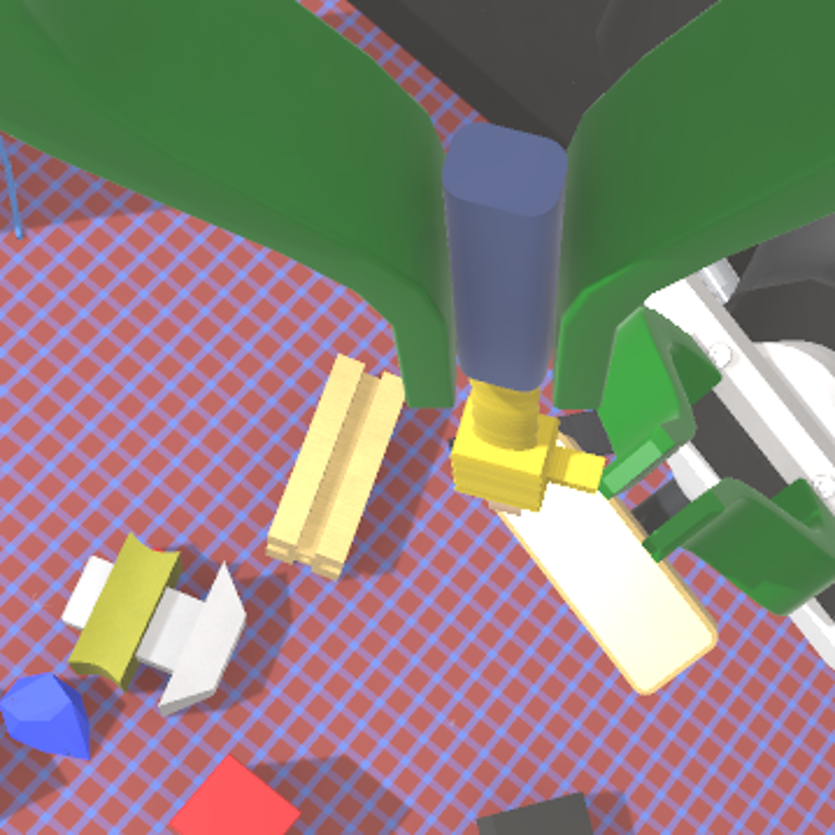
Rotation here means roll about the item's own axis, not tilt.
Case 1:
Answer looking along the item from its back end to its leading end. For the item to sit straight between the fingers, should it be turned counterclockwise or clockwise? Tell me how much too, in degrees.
15° counterclockwise
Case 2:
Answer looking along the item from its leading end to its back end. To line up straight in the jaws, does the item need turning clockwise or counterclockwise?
Clockwise
